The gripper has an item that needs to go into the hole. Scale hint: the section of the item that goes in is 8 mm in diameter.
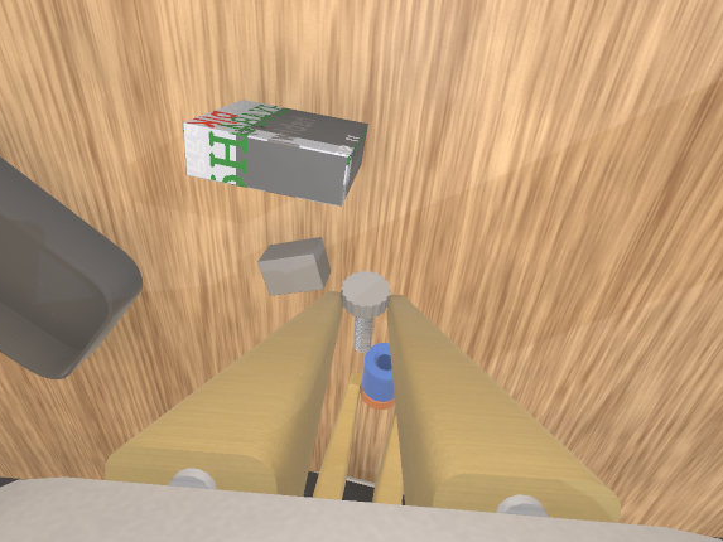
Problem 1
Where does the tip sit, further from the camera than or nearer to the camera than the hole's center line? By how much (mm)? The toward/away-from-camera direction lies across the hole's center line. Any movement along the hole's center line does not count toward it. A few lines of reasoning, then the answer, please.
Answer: Tip at [362, 346], hole at [386, 360]
Gap along the axis ≈ 21.5 mm
Pushed straight in, it lands at [359, 370]
Its miss has a component of 14.4 px nearer to the camera
Scale that way ≈ 1.71 px/mm
Offset = 14.4 / 1.71 = 8.4 mm
=> 8.4 mm nearer
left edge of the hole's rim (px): [376, 359]
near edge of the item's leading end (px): [361, 353]
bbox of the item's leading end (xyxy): [354, 339, 371, 353]
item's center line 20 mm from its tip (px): [364, 319]
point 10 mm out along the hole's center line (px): [388, 349]
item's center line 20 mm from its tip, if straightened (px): [366, 319]
